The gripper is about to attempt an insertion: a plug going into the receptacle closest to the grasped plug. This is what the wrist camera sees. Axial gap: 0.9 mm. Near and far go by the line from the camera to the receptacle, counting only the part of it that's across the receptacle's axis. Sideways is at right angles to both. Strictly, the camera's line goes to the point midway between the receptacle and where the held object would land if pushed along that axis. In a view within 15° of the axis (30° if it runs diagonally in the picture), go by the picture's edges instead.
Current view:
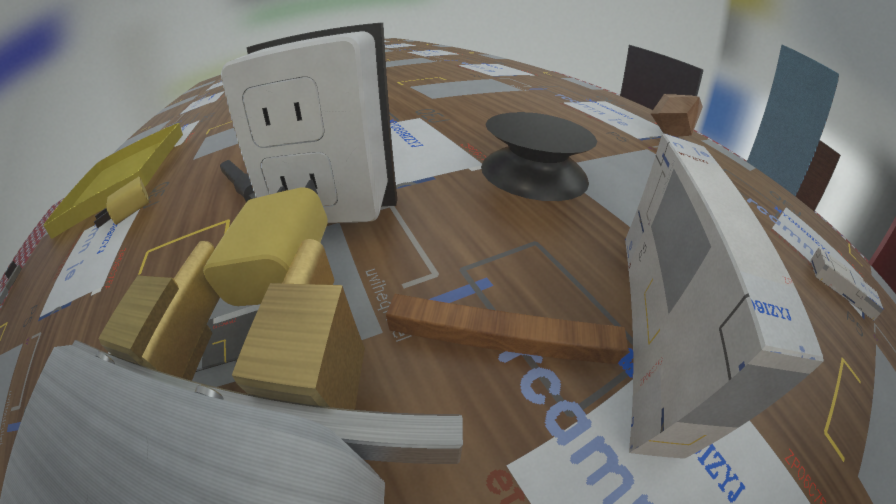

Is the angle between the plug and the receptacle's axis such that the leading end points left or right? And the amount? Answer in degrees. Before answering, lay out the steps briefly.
Leading end at (299, 189)
30 mm back along its center line: (271, 239)
If it were straight, that would be at (269, 239)
The difference has a component of 2.0 px right
At about 3.07 px/mm, that's 2.0 / 3.07 = 0.7 mm
Its back end leans asin(0.7 / 30) = 1° that way, so its leading end points left
=> 1° left
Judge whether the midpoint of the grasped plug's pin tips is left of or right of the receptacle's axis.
right
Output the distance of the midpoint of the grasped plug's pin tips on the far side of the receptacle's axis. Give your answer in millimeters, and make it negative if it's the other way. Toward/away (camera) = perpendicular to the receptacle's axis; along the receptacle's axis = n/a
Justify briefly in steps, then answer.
Leading end at (299, 189), receptacle at (298, 182)
Gap along the axis ≈ 0.9 mm
Pushed straight in, it lands at (299, 188)
Its miss has a component of 4.0 px away from the camera
Scale that way ≈ 2.08 px/mm
Offset = 4.0 / 2.08 = 1.9 mm
=> 1.9
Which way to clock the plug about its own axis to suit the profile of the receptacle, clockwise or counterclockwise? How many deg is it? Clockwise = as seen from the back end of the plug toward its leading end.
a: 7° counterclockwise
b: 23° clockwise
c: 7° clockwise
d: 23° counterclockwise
c
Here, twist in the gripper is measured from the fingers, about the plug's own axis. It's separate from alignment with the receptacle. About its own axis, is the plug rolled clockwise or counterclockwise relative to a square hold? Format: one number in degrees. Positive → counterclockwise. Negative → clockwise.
7
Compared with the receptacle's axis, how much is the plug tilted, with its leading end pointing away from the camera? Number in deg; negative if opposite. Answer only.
1
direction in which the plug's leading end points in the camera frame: [-0.05, -0.66, 0.75]
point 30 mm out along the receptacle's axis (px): (267, 231)
